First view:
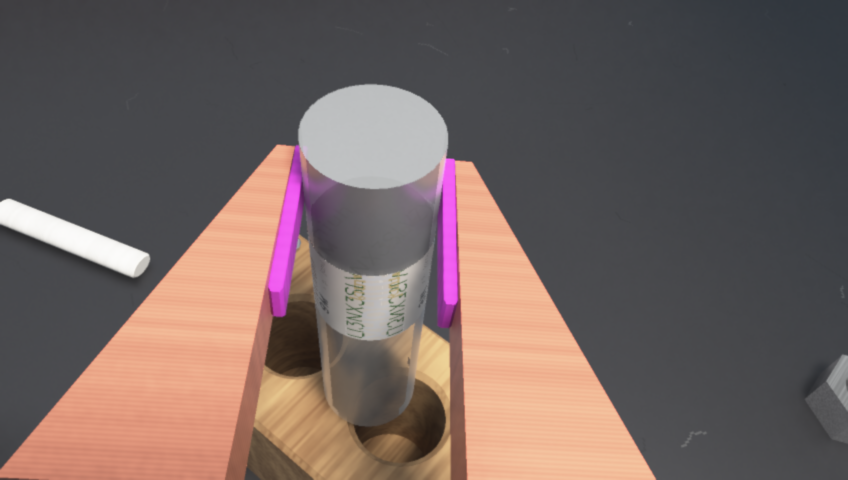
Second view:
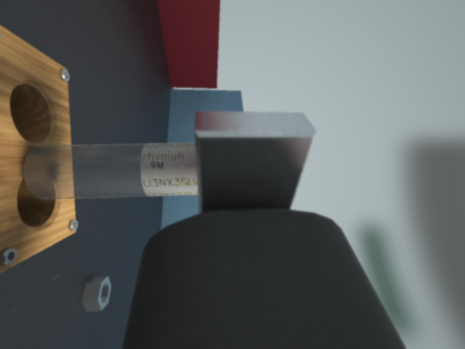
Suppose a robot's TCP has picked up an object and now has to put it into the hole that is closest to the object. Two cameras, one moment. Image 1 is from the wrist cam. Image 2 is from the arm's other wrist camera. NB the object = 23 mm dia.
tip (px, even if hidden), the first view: (369, 385)
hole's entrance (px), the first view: (400, 414)
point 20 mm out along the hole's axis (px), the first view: (407, 376)
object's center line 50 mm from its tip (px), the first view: (371, 274)
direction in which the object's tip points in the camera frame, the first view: [-0.07, 0.61, 0.79]
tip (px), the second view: (43, 172)
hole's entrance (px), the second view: (42, 198)
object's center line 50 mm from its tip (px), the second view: (162, 169)
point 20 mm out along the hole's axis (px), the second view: (91, 197)
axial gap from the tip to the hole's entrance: 0.7 mm
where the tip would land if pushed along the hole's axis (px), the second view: (41, 172)
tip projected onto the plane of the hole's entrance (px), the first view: (369, 386)

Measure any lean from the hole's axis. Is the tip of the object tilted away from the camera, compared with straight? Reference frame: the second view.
Yes

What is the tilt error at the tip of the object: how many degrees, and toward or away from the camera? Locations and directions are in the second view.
2.8° away from the camera

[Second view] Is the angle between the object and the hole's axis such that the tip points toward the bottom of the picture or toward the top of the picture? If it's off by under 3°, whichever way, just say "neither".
neither

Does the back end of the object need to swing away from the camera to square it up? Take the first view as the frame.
Yes

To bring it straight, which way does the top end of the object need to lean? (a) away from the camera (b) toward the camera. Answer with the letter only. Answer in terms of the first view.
a

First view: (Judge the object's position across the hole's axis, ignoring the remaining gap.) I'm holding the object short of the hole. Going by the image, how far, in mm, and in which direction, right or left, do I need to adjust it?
8.9 mm, right

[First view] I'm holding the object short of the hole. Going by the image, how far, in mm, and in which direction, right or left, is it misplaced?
8.9 mm, left
